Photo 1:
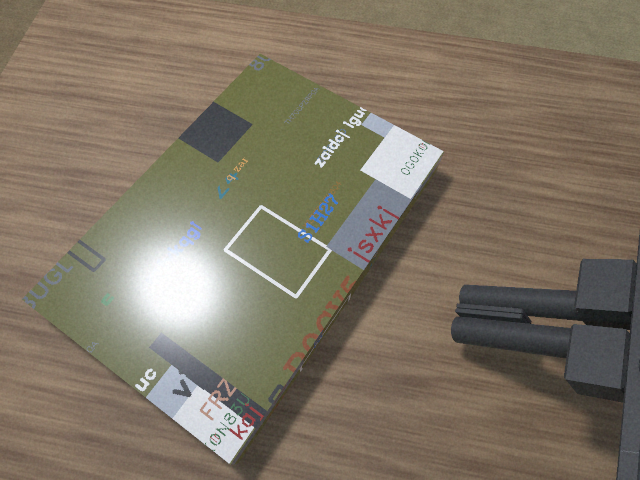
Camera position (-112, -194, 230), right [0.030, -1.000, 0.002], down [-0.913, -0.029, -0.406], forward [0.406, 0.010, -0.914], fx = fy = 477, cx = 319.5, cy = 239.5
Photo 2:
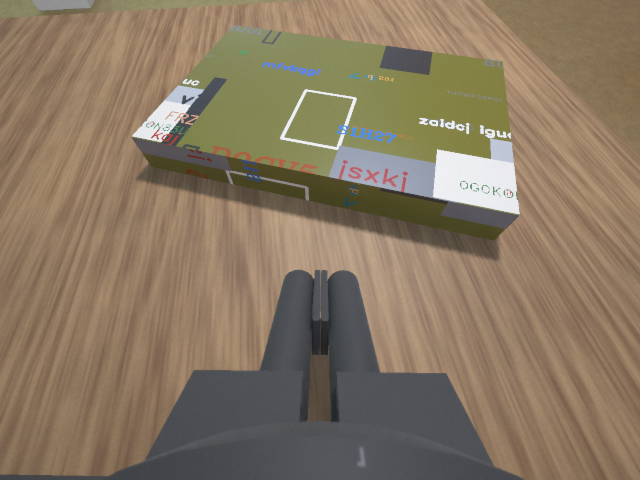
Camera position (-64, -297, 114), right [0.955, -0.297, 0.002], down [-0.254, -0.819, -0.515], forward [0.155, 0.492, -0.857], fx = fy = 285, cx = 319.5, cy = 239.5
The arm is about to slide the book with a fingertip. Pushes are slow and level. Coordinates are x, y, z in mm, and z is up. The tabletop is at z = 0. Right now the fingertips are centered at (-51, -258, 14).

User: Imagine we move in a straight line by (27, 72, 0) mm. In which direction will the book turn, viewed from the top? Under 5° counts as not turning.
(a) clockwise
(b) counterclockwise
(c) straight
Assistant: c

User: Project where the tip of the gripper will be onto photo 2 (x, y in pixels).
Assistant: (329, 143)
